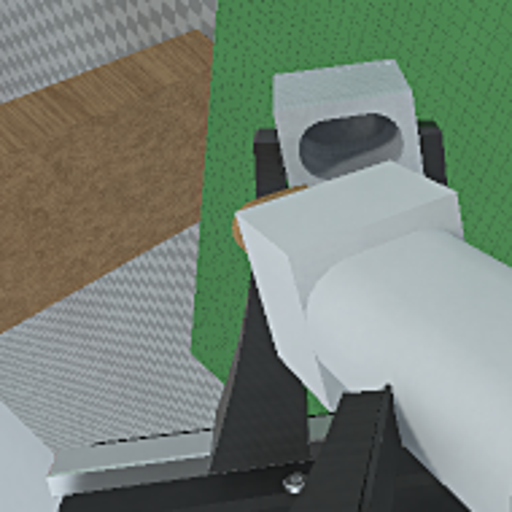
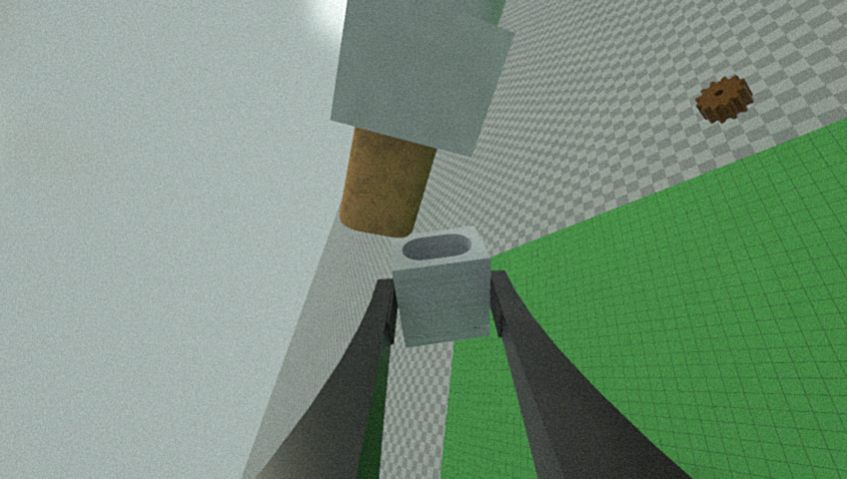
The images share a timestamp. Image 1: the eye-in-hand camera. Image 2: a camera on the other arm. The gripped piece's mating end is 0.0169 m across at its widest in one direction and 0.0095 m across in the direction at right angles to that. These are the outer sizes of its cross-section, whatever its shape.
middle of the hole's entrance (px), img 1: (351, 147)
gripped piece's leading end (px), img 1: (280, 217)
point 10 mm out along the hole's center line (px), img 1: (356, 165)
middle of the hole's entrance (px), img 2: (437, 246)
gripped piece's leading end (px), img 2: (376, 225)
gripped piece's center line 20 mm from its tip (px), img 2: (397, 138)
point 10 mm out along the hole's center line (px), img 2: (434, 212)
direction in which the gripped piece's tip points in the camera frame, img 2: [-0.27, 0.86, 0.44]
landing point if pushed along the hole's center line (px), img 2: (384, 267)
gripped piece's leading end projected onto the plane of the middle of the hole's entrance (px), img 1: (279, 193)

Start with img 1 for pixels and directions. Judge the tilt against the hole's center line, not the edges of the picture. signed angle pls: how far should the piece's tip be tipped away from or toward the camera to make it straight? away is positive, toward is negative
-3°

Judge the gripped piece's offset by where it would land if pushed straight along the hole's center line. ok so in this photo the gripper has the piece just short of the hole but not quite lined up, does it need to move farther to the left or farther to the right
farther to the right

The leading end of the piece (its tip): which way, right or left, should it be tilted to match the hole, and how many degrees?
Right, 21°

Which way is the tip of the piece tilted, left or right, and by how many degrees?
Left, 21 degrees

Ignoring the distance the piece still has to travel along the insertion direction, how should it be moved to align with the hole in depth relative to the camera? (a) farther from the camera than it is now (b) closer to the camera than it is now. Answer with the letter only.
b

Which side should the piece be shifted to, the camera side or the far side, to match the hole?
The camera side, 7.5 mm.
